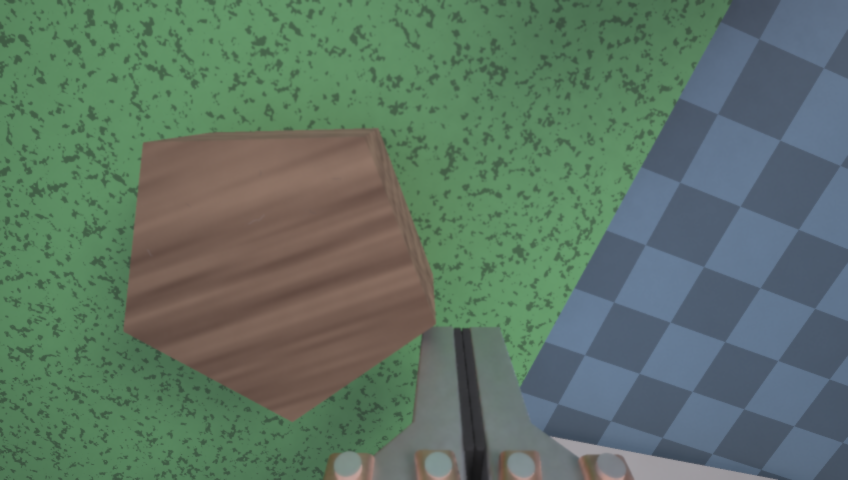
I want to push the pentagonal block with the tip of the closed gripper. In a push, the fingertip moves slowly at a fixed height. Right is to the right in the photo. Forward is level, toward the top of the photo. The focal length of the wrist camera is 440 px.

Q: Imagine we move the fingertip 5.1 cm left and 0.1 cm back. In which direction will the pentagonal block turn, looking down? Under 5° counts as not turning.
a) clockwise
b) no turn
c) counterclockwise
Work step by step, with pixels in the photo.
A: The push goes from (459, 359) to (261, 363).
In the photo, it goes mostly left.
The center of mass is at (292, 257). Projected to the push's height, it's at (281, 269).
The push's line passes below the center of mass.
Pushing left, below the center of mass, turns it clockwise.
Answer: a

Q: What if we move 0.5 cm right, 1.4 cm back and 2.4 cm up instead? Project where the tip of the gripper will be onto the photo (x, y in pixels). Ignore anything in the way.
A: (488, 479)

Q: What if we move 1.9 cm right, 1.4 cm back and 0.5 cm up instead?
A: (533, 418)

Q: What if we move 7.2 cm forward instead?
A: (467, 56)

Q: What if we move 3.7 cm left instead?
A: (315, 359)

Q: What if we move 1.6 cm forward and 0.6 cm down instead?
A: (460, 293)
